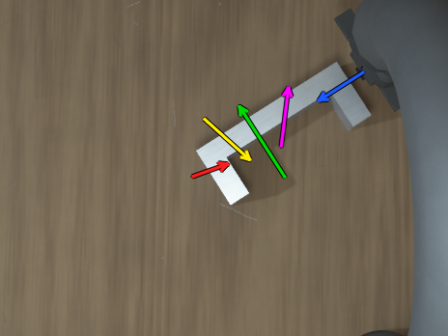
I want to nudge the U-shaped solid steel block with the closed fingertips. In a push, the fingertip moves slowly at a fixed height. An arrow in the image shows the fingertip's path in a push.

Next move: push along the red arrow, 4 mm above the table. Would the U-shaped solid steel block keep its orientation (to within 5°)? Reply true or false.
true
